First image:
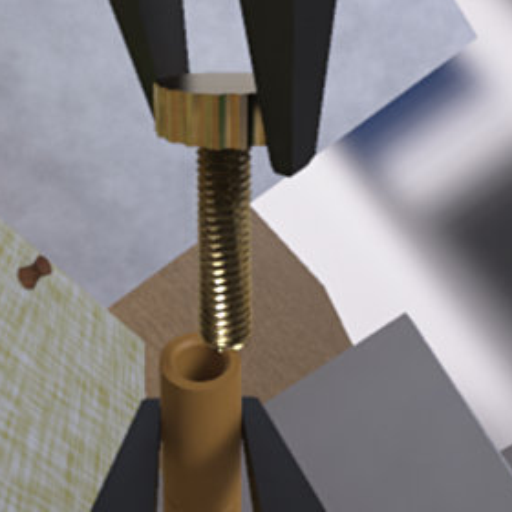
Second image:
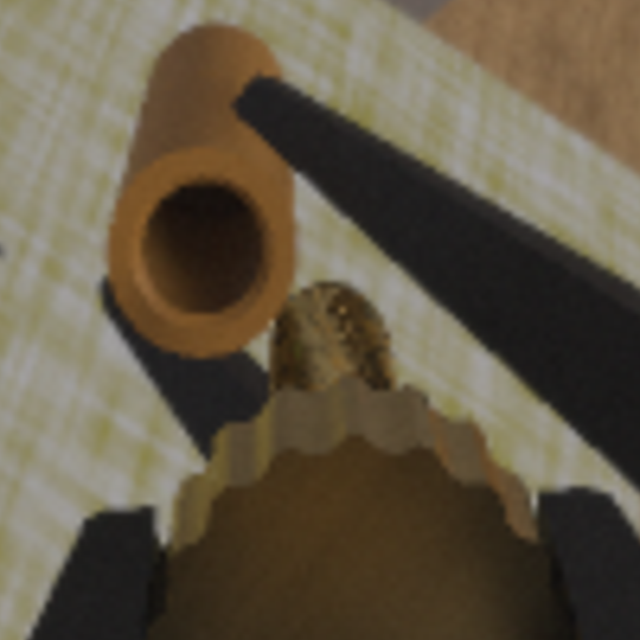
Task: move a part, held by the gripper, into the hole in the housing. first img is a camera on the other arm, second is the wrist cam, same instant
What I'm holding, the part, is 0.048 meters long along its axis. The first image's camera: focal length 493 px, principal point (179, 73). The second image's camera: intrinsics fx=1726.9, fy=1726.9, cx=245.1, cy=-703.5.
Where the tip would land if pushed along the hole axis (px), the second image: (323, 288)
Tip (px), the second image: (329, 345)
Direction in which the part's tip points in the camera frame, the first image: [0.02, 0.99, 0.14]

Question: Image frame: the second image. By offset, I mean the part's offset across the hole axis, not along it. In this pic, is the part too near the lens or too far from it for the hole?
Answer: Too far

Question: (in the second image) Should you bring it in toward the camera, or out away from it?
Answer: In toward the camera
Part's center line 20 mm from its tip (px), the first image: (224, 233)
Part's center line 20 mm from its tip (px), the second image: (340, 454)

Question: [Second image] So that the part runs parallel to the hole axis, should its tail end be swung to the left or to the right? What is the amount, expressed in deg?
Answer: 0°
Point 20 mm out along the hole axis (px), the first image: (198, 270)
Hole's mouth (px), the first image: (200, 359)
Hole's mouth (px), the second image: (202, 251)
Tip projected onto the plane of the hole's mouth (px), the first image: (225, 397)

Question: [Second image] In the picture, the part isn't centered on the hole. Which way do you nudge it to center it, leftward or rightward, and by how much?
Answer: Leftward, 11 mm
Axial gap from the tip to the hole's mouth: 1.3 cm
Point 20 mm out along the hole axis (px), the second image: (194, 336)
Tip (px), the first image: (224, 334)

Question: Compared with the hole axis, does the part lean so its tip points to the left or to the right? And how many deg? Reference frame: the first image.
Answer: 0°
